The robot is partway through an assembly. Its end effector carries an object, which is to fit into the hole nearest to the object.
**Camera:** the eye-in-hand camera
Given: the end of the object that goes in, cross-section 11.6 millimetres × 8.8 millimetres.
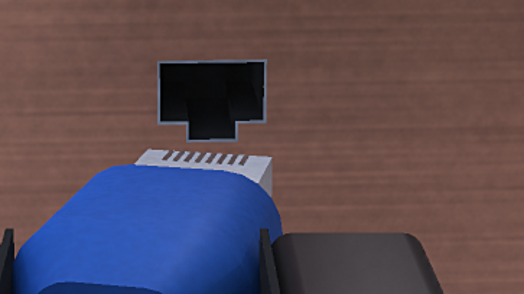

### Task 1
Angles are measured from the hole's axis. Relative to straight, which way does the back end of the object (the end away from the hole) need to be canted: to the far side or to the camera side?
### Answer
Far side
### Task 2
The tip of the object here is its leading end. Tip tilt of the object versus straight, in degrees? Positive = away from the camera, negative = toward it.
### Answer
+9.4°
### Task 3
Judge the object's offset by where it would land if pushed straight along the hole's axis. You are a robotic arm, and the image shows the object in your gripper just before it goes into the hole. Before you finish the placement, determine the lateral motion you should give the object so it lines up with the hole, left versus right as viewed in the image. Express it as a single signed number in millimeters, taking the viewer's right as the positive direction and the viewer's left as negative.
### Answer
+2.0 mm
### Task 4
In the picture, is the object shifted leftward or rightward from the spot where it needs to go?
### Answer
It's shifted leftward.
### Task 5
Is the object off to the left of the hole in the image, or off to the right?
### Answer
It's off to the left.
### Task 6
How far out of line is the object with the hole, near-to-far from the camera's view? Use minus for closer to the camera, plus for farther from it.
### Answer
-1.4 mm
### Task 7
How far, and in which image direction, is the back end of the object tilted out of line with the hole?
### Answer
12.1° to the left
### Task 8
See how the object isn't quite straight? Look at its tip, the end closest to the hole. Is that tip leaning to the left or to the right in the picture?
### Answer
Right
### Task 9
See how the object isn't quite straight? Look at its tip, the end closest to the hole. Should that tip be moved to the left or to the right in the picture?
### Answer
Left
